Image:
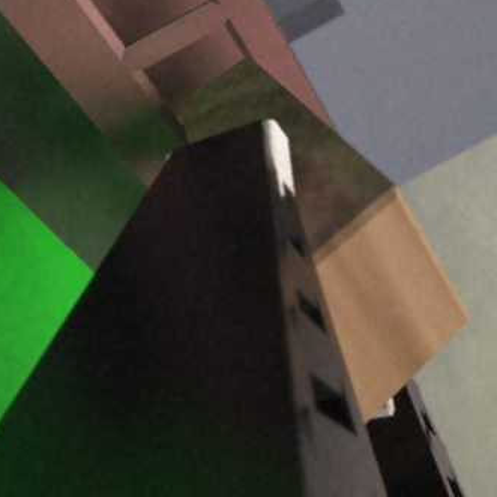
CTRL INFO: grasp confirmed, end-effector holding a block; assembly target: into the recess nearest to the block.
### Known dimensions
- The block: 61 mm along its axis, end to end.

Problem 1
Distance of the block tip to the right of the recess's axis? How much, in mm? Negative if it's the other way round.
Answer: 6
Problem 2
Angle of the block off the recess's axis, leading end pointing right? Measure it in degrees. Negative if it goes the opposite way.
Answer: -9
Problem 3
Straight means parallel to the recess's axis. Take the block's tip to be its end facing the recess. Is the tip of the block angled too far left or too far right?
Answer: Too far left
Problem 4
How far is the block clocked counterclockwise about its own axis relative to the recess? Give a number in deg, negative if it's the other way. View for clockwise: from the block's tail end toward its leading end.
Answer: 0
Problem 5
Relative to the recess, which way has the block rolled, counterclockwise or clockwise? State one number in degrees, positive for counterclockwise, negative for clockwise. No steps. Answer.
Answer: 0
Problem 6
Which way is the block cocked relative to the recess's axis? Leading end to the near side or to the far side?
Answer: Far side
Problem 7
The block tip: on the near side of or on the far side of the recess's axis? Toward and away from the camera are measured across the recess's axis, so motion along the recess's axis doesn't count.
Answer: Far side
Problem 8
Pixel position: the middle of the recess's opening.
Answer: [206, 85]
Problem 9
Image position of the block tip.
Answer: [233, 111]
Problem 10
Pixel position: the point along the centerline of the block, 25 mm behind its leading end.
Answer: [265, 160]
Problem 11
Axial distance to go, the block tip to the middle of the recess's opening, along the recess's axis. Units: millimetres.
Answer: 4 mm
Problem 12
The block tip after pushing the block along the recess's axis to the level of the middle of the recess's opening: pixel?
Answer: [231, 101]
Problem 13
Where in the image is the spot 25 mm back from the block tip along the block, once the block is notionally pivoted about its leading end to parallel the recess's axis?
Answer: [249, 193]
